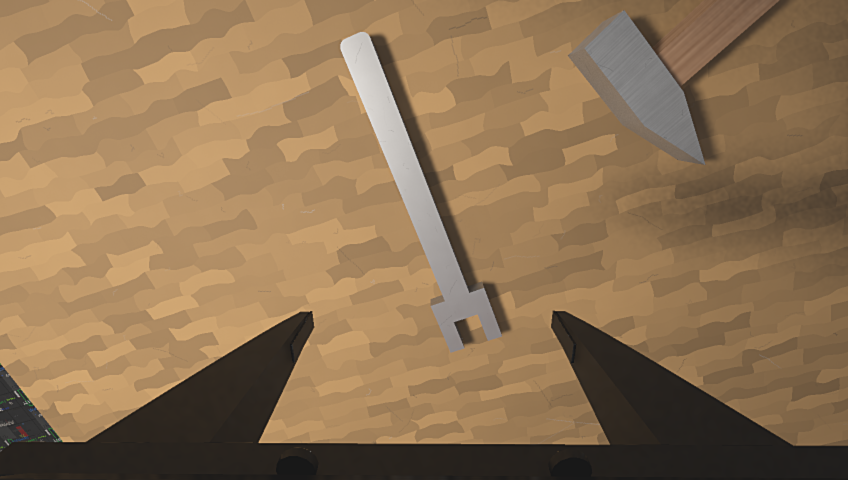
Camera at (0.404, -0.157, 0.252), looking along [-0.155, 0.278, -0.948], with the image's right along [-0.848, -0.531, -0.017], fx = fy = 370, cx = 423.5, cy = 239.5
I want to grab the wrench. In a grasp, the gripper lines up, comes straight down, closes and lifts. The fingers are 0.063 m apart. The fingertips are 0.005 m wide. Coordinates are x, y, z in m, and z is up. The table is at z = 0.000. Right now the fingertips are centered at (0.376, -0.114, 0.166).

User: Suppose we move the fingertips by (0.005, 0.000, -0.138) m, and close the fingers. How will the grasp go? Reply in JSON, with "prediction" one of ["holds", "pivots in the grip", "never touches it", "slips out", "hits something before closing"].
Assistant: {"prediction": "never touches it"}

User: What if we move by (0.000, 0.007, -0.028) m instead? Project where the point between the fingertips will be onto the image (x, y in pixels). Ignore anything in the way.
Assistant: (420, 291)

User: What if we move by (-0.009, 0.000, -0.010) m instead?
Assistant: (458, 316)
